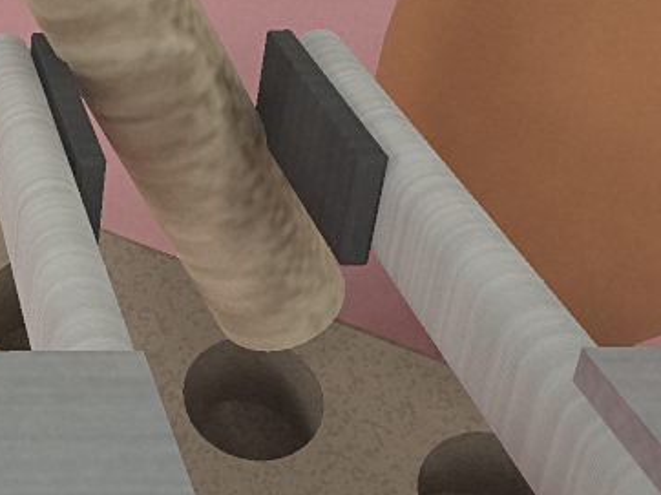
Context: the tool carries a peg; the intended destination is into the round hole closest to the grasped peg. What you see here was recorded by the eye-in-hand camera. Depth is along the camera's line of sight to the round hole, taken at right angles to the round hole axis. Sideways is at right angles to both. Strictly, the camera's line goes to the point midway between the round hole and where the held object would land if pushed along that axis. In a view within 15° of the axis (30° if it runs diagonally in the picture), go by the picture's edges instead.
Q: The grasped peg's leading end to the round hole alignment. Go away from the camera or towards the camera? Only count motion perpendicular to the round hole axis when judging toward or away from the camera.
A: towards

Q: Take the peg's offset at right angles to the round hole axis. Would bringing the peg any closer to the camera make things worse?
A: No

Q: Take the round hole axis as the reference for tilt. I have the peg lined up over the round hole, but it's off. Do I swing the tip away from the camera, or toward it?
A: Away from the camera.

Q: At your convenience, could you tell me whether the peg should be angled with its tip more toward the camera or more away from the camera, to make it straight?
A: Away

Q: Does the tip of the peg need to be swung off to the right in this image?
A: No.

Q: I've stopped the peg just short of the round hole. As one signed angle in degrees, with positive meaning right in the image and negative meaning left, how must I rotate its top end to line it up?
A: 25.6°
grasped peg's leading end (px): (279, 299)
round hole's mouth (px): (252, 397)
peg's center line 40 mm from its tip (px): (129, 31)
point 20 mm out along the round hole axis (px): (267, 312)
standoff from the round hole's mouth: 14.1 mm
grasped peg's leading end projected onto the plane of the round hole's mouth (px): (268, 358)
